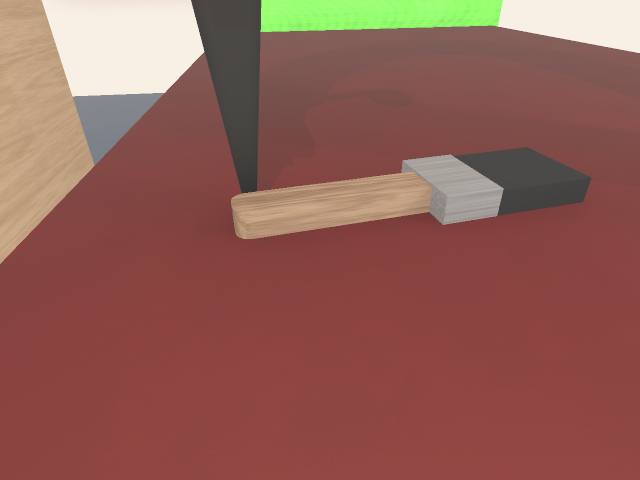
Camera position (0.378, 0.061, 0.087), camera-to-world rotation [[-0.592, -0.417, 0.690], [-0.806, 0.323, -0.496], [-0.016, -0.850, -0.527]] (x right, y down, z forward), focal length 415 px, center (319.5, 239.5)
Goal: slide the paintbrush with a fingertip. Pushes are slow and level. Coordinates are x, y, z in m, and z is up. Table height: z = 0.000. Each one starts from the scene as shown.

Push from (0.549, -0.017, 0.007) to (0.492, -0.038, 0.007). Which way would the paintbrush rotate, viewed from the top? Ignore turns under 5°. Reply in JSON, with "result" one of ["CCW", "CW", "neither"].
{"result": "CCW"}

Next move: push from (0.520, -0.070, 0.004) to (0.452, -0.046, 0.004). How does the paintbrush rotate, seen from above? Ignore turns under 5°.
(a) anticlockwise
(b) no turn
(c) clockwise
a

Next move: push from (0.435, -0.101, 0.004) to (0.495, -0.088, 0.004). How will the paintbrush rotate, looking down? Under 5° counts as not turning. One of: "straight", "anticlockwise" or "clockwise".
anticlockwise
